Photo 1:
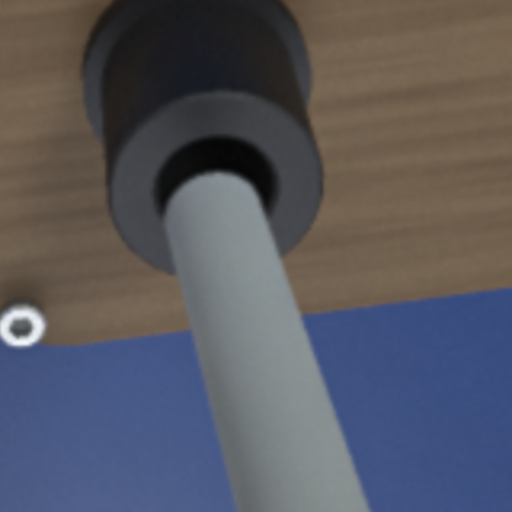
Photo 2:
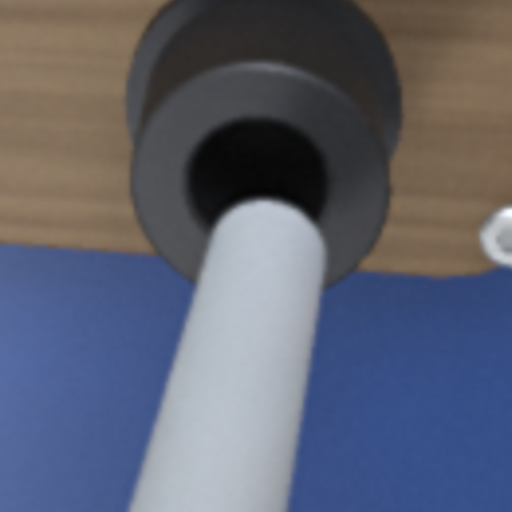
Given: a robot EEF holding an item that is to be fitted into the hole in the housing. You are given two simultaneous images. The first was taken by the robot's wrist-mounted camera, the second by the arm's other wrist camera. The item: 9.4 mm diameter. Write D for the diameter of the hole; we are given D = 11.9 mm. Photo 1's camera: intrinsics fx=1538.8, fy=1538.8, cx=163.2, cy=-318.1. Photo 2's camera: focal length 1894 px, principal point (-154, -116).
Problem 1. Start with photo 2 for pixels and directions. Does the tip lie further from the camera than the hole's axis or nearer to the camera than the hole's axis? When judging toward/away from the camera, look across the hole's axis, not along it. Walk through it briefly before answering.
Photo 2: tip at (268, 249), hole at (258, 186)
Photo 1: tip at (210, 209), hole at (216, 190)
Let g be the gap along the axis, d the offset away from photo 2's camera, and s the offset to the right in photo 2
s ≈ 1.0 mm
In photo 2 it looks 5.1 mm out along the axis: 0.38 g + 0.93 d - 0.01 s = 5.1
In photo 1 it looks 1.6 mm out along the axis: 0.58 g - 0.82 d - 0.05 s = 1.6
Solving: g = 6.7 mm, d = 2.7 mm
Answer: further
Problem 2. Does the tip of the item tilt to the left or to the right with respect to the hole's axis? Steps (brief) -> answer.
Tip at (268, 249)
30 mm back along its center line: (228, 424)
If it were straight, that would be at (264, 429)
The difference has a component of 35.6 px to the left
At about 14.92 px/mm, that's 35.6 / 14.92 = 2.4 mm
Its back end leans asin(2.4 / 30) = 5° that way, so its tip points to the right
Answer: right
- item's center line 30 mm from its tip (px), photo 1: (280, 439)
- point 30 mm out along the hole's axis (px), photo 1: (255, 406)
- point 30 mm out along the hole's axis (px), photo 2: (251, 345)
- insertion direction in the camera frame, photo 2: [0.22, -0.23, 0.95]
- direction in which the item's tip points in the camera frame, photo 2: [0.30, -0.22, 0.93]
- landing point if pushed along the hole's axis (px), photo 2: (269, 217)
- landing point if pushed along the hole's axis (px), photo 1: (203, 168)
